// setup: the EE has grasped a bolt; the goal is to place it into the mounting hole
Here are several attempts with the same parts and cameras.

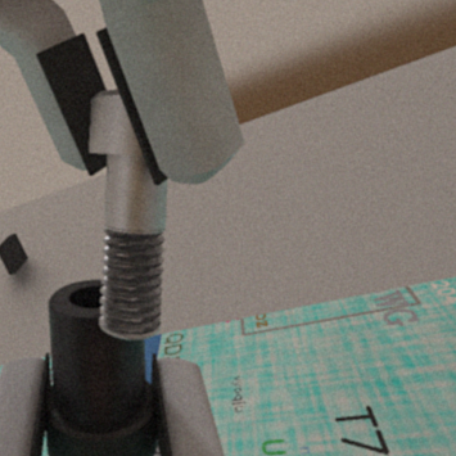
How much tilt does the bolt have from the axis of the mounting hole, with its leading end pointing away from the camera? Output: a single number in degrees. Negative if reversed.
-4
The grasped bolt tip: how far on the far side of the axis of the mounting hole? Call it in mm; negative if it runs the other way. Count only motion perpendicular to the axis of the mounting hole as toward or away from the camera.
-12.4

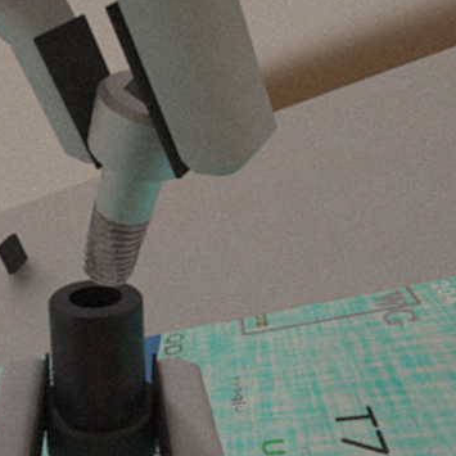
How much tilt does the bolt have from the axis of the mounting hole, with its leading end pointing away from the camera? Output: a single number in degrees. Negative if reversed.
32
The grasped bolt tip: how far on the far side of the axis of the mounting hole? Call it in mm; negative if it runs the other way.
-2.6

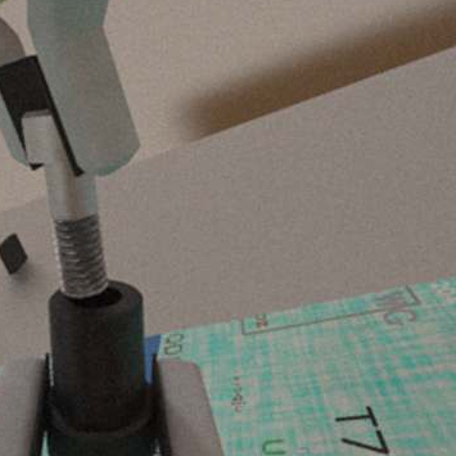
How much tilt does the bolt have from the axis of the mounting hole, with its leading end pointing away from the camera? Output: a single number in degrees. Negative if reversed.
3
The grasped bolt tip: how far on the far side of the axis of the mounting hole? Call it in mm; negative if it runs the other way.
2.7
